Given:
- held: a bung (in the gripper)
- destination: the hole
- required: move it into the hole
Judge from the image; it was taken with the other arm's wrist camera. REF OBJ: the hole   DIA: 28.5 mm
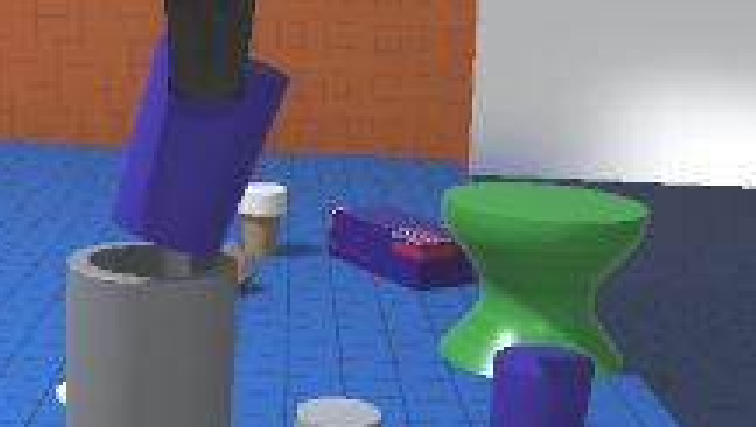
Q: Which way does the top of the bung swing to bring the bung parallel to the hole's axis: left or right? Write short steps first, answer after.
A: Lower end at (165, 231)
20 mm back along its center line: (195, 145)
If it were straight, that would be at (167, 139)
The difference has a component of 27.5 px right
At about 4.7 px/mm, that's 27.5 / 4.7 = 5.9 mm
Its top leans asin(5.9 / 20) = 17° that way, so its lower end points left
Final answer: left
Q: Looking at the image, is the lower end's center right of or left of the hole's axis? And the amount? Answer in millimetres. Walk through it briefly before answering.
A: Lower end at (165, 231), hole at (153, 259)
Gap along the axis ≈ 6.5 mm
Pushed straight in, it lands at (164, 260)
Its miss has a component of 11.7 px right
Scale that way ≈ 4.6 px/mm
Offset = 11.7 / 4.6 = 2.5 mm
Final answer: right, 2.5 mm
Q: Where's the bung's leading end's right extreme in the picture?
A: (220, 249)
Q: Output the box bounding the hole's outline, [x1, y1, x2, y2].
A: [87, 244, 217, 276]
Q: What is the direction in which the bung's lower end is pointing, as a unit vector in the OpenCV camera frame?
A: [-0.31, 0.92, 0.22]
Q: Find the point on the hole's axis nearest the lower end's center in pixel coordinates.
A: (153, 230)
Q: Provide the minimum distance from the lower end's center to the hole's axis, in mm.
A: 2.6 mm
